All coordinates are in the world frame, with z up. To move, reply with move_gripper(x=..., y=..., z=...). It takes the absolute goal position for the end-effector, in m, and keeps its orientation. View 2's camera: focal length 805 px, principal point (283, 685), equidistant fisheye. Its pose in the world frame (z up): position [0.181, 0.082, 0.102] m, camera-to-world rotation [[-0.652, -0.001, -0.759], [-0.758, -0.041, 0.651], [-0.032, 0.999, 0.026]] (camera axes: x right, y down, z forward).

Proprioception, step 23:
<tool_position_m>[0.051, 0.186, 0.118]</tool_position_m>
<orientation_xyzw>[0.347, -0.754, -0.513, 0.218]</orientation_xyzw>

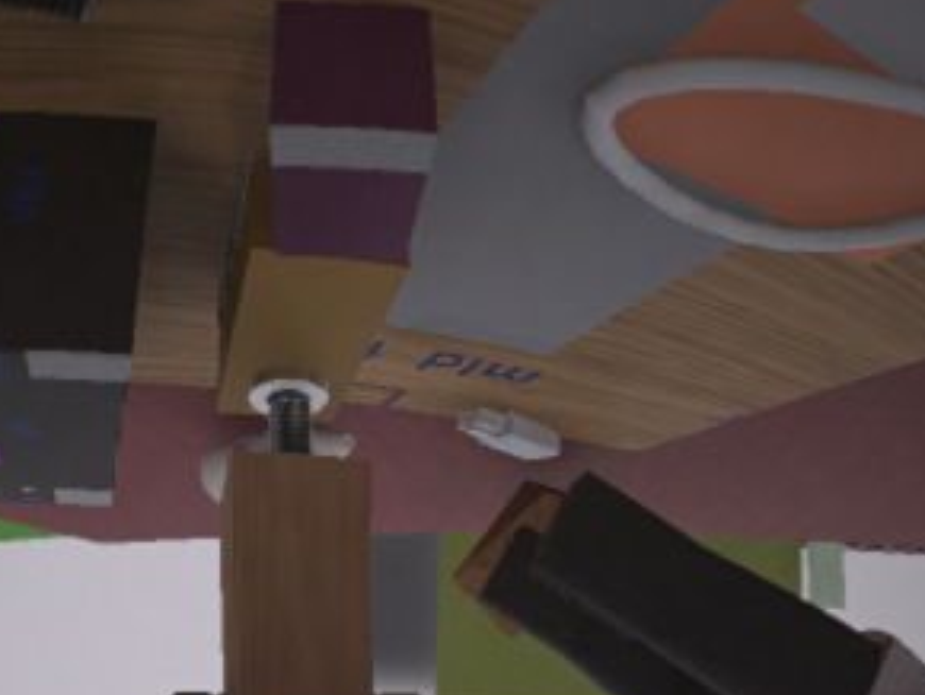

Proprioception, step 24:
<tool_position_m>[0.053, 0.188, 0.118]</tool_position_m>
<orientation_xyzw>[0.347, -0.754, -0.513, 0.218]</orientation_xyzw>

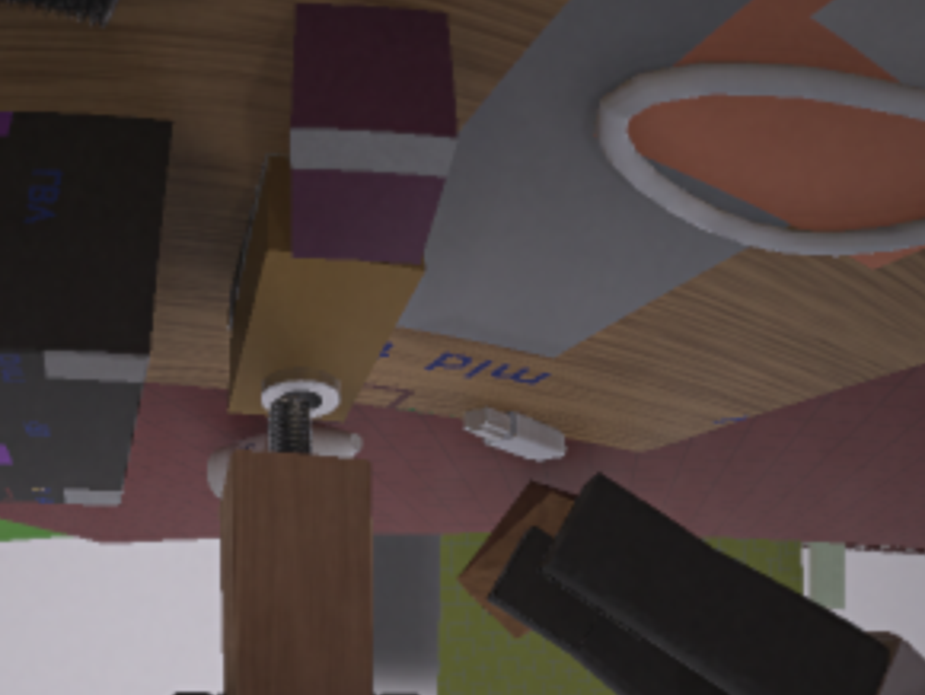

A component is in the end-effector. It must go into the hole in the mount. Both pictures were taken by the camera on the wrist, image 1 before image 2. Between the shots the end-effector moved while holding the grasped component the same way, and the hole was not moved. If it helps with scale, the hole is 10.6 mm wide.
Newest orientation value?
[0.347, -0.754, -0.513, 0.218]

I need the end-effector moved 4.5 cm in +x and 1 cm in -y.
move_gripper(x=0.098, y=0.178, z=0.118)
